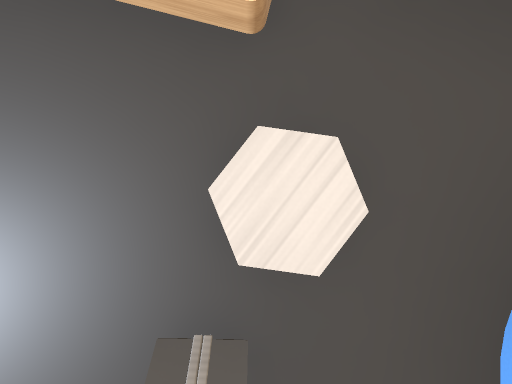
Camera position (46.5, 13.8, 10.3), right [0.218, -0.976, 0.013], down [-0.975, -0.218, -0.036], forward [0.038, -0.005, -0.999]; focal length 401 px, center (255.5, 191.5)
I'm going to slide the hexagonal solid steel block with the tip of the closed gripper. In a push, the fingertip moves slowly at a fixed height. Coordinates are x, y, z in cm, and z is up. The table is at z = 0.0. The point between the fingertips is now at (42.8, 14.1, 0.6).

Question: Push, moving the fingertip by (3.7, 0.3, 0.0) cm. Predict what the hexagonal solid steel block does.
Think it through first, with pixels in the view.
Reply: The push goes from (204, 358) to (226, 203).
In the view, it goes mostly up.
The center of mass is at (285, 201).
The push's line passes left of the center of mass.
Pushing up, left of the center of mass, turns it clockwise.
Answer: It slides, and turns clockwise by about 25° (seen from above).
